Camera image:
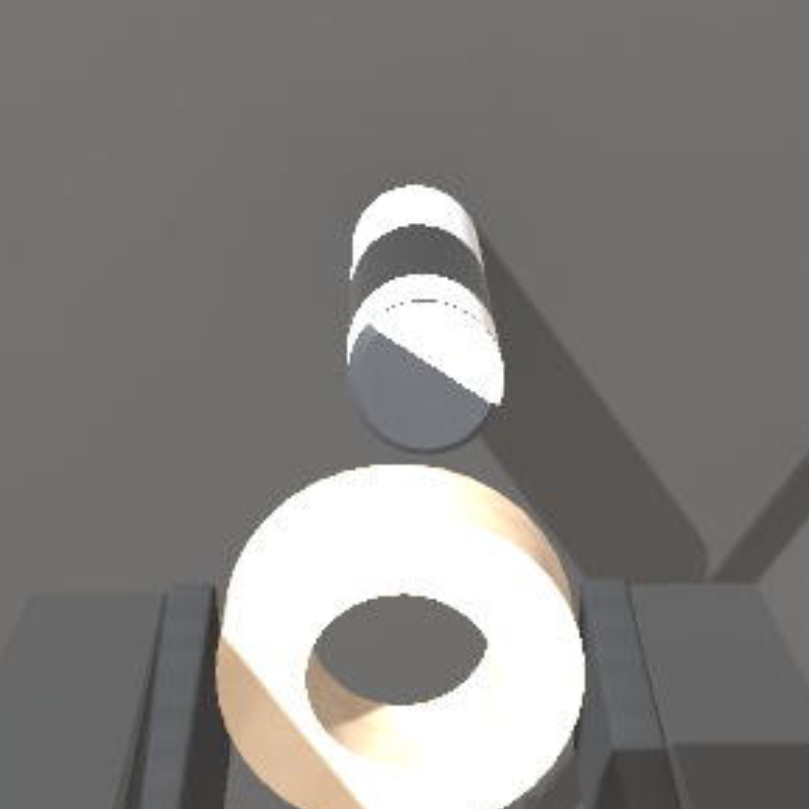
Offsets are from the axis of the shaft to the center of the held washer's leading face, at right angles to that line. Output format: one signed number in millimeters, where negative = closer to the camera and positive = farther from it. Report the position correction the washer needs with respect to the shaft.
-8.5
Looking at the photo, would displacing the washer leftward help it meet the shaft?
No
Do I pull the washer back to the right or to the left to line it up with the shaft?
right
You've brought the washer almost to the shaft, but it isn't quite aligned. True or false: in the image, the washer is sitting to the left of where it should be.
True
